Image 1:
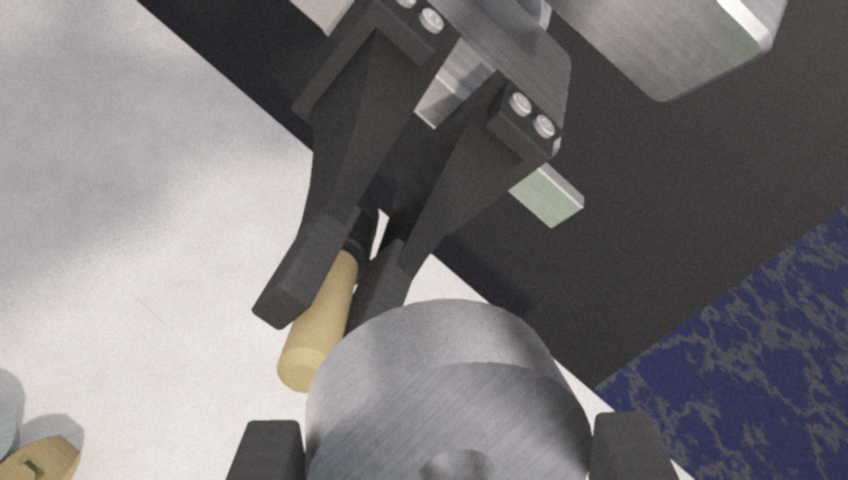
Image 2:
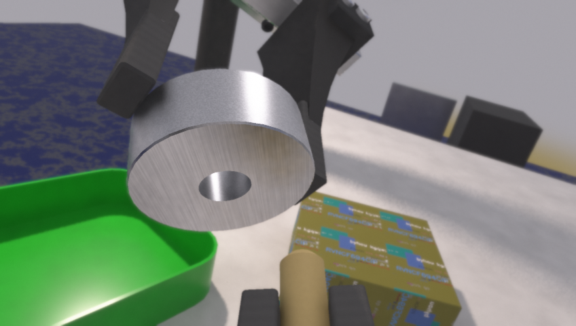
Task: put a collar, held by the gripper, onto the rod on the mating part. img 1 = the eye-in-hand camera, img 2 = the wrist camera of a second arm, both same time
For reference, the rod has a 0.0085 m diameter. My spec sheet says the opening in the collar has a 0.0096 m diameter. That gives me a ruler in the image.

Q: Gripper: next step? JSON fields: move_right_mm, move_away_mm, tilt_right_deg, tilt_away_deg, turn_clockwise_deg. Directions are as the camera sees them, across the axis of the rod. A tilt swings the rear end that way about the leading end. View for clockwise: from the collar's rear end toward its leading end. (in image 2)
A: {"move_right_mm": 14.6, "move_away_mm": 12.2, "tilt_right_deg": 10, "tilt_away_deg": 6, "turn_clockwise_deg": 0}
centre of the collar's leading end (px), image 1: (433,404)
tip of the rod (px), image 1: (303,378)
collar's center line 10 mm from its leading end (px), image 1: (449,462)
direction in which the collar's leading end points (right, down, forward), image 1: [-0.18, -0.44, 0.88]
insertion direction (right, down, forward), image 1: [0.01, -0.44, 0.90]
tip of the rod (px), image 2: (301,256)
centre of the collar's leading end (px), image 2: (225,186)
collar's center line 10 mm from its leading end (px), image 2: (221,145)
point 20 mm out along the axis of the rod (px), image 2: (297,179)
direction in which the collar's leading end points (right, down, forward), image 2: [0.18, 0.78, -0.60]
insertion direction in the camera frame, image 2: [0.02, 0.72, -0.69]
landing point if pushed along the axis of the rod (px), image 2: (221,218)
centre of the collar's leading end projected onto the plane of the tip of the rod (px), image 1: (433,370)
